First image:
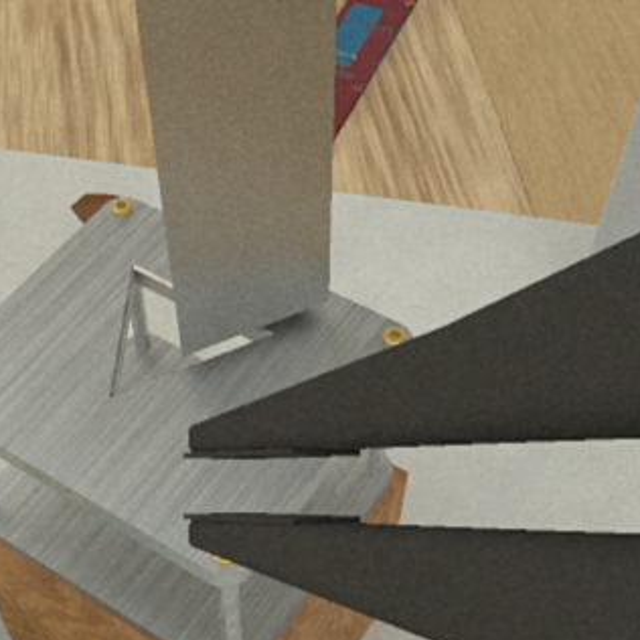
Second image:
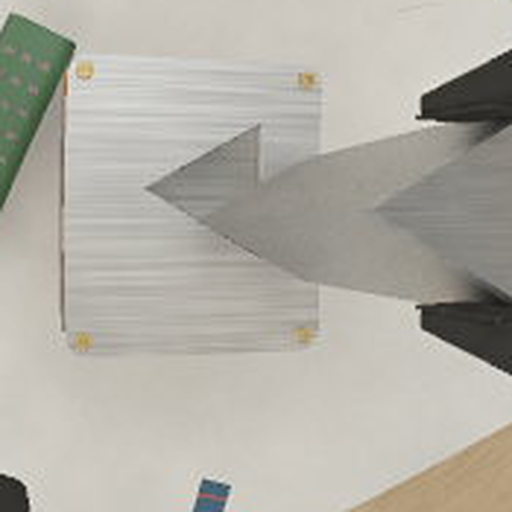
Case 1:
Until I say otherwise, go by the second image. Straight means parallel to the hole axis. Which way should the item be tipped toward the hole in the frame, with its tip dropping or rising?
rising
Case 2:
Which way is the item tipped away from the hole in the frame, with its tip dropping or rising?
dropping
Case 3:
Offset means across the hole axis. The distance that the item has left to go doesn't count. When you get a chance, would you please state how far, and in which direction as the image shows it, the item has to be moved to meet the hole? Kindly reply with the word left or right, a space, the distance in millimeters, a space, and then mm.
left 14.9 mm
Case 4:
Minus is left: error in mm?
14.9 mm
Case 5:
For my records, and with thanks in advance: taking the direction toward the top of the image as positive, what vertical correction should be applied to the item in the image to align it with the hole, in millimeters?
+10.2 mm
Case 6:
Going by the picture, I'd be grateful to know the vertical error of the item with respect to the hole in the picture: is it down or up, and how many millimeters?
Down, 10.2 mm
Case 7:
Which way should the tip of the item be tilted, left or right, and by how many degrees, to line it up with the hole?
Right, 2 degrees
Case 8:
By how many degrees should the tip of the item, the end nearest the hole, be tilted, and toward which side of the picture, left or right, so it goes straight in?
2° to the right
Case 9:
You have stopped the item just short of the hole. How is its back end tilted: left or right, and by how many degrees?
Right, 2°
